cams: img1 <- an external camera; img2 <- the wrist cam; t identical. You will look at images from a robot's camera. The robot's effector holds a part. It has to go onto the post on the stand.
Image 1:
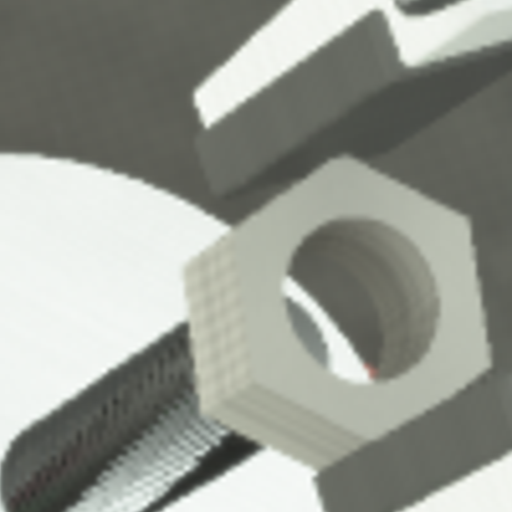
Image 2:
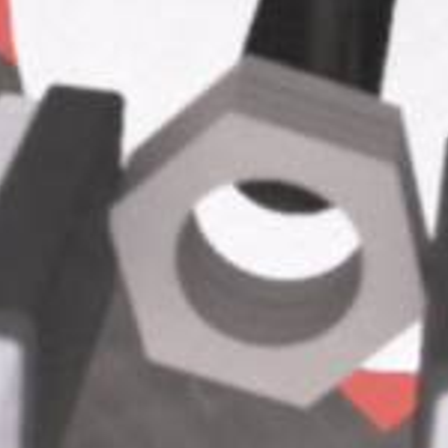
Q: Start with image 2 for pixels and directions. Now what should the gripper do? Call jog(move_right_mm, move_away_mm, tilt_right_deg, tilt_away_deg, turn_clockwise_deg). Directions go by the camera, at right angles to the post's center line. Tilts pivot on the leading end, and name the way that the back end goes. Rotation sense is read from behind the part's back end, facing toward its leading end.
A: jog(-0.1, -0.1, 0, 0, 0)
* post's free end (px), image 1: [263, 360]
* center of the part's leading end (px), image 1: [307, 333]
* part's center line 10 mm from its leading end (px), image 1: [361, 299]
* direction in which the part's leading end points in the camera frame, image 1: [-0.45, 0.37, 0.81]
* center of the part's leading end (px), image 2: [283, 198]
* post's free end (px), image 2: [293, 148]
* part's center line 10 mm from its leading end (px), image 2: [269, 263]
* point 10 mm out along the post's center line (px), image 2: [280, 206]
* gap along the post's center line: 0.009 m
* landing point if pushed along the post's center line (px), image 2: [294, 149]
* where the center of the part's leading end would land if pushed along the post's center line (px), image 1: [262, 361]
